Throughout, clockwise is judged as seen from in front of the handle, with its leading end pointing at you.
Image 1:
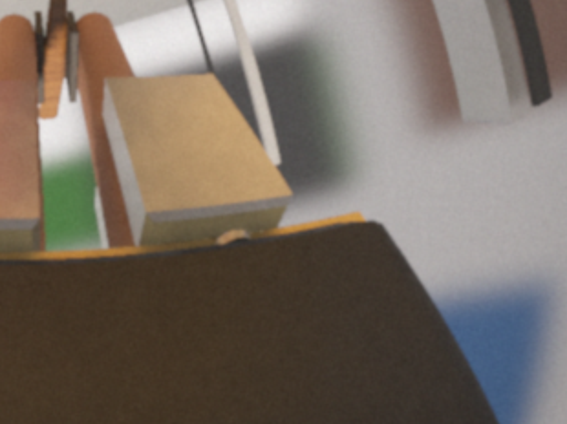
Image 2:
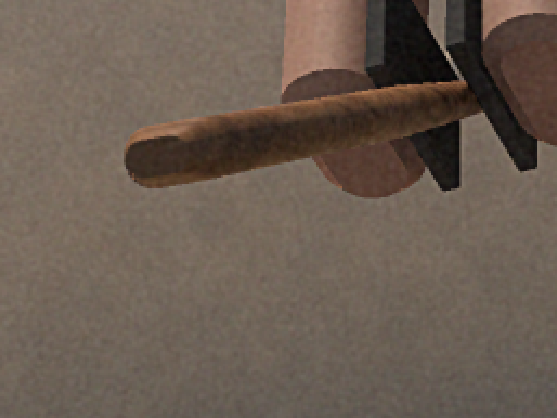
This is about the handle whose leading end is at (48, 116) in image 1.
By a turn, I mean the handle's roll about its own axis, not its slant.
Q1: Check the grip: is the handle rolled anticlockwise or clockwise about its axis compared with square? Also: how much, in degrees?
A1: 4.7 degrees clockwise
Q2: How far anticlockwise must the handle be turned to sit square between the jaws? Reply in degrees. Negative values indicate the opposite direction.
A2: 4.7
